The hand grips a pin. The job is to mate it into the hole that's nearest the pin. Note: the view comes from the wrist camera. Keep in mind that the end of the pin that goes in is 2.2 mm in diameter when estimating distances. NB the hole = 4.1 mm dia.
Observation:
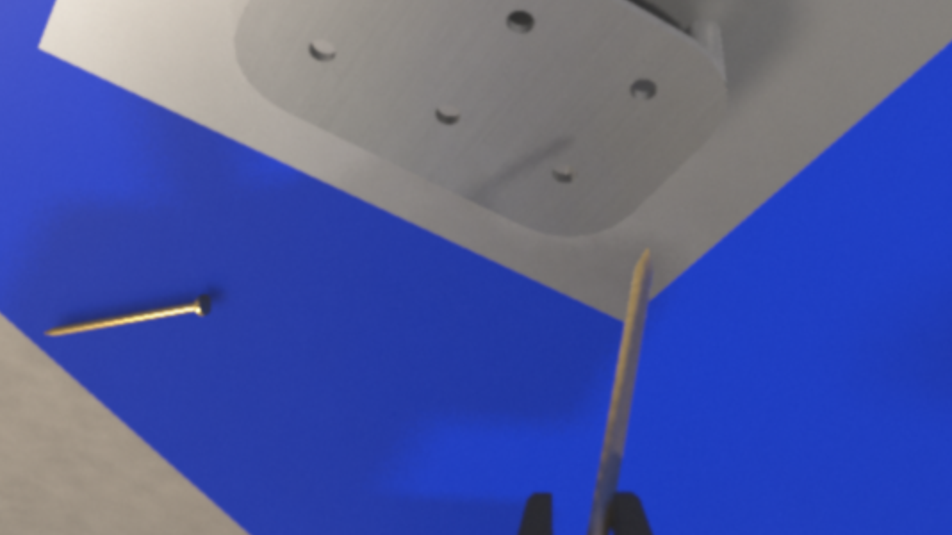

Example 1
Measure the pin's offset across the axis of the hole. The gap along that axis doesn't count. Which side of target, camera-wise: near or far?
Near.
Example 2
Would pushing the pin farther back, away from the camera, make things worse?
No
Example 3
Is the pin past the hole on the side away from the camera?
No
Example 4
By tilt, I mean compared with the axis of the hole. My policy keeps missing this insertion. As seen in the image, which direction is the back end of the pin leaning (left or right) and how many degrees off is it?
Left, 9 degrees
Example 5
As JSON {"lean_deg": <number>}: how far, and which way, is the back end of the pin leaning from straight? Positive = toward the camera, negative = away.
{"lean_deg": -2}
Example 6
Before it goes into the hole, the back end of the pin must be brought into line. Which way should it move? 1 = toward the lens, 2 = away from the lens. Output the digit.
1
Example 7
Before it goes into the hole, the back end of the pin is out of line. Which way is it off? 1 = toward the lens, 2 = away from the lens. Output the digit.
2
